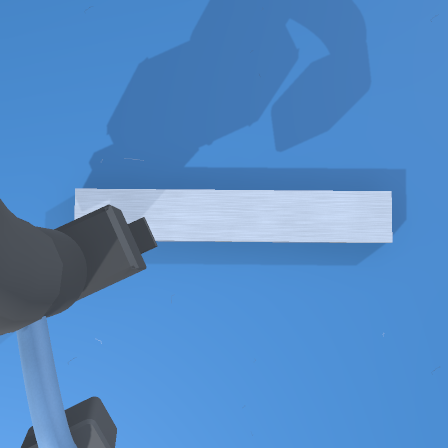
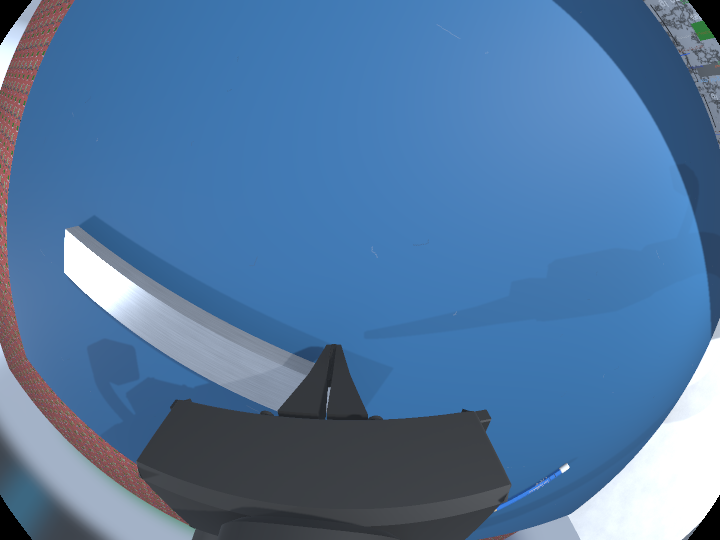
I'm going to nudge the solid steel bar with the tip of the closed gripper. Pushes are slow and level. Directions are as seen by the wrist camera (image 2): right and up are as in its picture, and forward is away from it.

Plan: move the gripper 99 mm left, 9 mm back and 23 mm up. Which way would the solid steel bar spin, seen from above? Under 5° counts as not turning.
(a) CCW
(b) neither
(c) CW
b

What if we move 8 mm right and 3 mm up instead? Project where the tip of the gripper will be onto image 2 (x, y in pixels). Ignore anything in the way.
[349, 342]
